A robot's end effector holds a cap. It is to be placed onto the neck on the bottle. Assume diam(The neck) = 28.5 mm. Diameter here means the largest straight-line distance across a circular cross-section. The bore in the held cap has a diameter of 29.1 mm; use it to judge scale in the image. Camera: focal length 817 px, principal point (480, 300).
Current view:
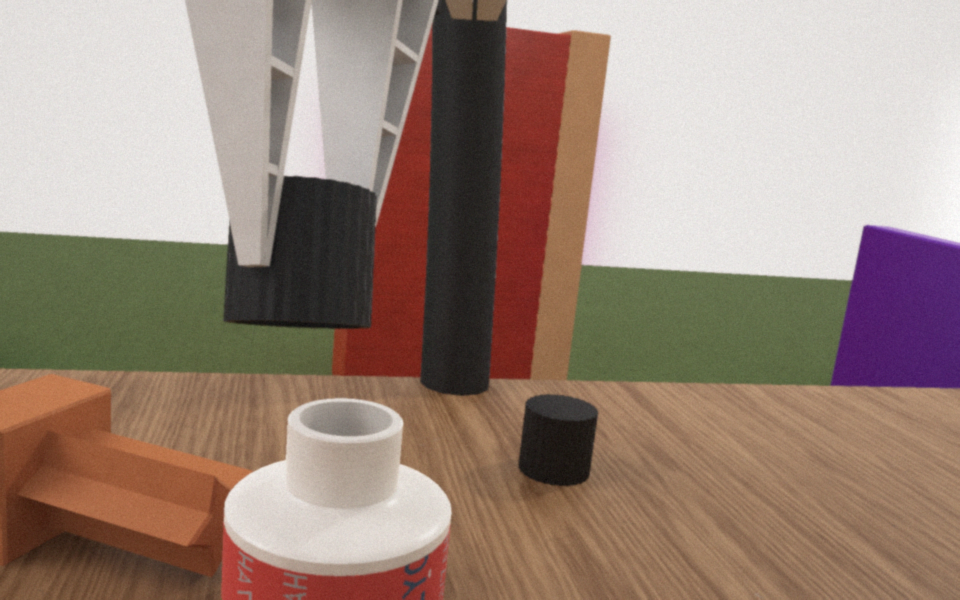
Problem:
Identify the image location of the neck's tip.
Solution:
(346, 417)
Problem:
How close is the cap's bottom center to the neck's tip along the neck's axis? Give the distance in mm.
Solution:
25.4 mm
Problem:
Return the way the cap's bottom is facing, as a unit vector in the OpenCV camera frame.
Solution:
[-0.03, 1.00, -0.09]
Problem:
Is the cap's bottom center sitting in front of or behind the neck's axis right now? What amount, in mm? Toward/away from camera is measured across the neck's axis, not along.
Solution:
In front, 6.4 mm
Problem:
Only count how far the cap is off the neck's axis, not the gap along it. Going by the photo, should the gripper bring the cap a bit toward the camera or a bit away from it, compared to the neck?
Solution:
A bit away from the camera, 6.4 mm.
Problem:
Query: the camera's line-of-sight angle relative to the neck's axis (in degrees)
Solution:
68 degrees
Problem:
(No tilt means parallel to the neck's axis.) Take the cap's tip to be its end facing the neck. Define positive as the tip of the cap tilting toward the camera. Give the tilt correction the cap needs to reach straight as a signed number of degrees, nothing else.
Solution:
-18
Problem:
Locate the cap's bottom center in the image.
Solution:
(298, 324)
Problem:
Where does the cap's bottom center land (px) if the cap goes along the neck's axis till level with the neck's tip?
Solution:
(293, 426)
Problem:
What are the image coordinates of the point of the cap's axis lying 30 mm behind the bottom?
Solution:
(305, 198)
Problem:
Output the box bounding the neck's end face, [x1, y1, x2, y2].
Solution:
[290, 398, 400, 439]
